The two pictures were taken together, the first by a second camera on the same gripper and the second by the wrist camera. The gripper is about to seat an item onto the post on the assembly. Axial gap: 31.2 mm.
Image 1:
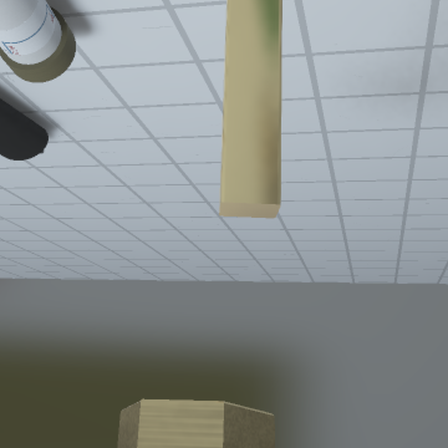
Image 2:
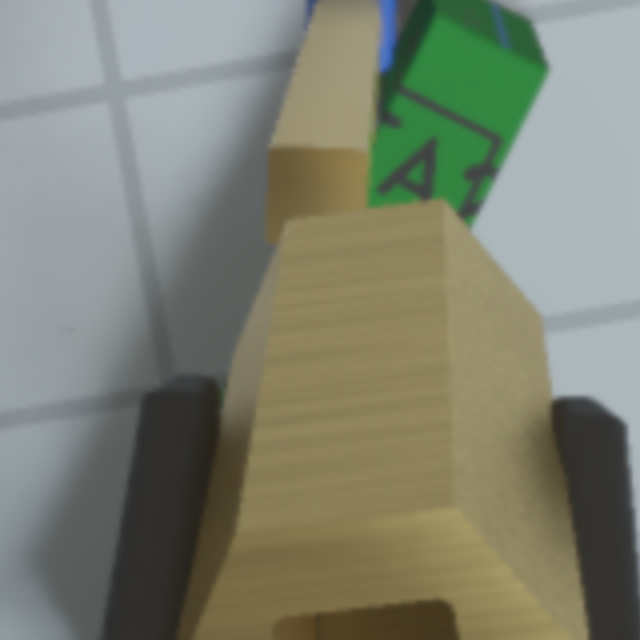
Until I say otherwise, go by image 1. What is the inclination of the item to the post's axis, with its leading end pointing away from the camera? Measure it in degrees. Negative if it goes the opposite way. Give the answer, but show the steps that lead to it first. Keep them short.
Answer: If it were straight, the item would be seen about 91° from end-on
It's seen about 82° from end-on
Its tail end leans 91 - 82 = 9° closer to the camera, so its leading end points farther from the camera
Answer: +9
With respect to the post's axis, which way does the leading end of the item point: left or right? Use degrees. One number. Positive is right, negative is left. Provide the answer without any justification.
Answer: 0
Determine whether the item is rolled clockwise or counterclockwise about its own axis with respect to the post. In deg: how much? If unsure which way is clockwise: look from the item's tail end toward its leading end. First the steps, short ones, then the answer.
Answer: Across its leading end, its midline runs from [125, 409] to [269, 413]
Matched to the post, that would run from [122, 407] to [269, 415]
So it's rolled about 11° counterclockwise
Answer: 11° counterclockwise
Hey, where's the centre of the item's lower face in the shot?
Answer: [196, 411]
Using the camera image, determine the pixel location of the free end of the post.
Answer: [248, 210]
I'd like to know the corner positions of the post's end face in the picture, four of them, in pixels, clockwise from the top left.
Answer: [220, 202], [281, 204], [275, 218], [218, 216]
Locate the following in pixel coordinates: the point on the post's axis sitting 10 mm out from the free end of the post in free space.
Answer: [247, 272]
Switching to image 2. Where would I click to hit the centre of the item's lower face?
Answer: [386, 332]
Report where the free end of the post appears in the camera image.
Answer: [316, 196]
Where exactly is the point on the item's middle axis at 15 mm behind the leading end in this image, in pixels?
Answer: [382, 460]
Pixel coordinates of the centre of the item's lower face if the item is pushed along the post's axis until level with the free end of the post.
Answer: [392, 199]
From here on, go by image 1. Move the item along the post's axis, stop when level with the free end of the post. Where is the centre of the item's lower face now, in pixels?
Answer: [204, 208]
